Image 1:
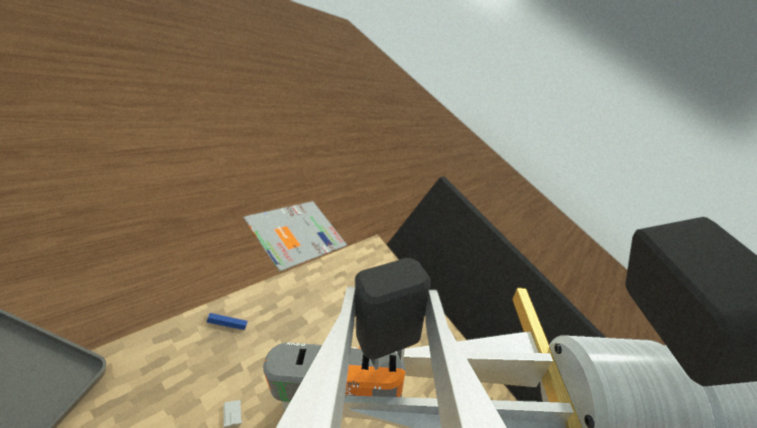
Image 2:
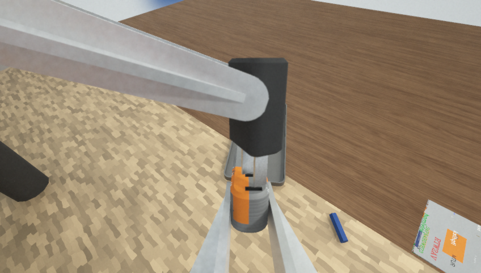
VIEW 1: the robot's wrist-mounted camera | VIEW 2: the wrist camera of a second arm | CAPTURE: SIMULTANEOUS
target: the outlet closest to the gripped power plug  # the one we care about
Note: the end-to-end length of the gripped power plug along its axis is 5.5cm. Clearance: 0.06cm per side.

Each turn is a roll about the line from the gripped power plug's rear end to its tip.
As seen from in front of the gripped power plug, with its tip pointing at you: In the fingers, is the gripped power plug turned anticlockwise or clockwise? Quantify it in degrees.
24 degrees clockwise
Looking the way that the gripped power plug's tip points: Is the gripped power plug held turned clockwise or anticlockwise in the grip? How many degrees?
24 degrees anticlockwise
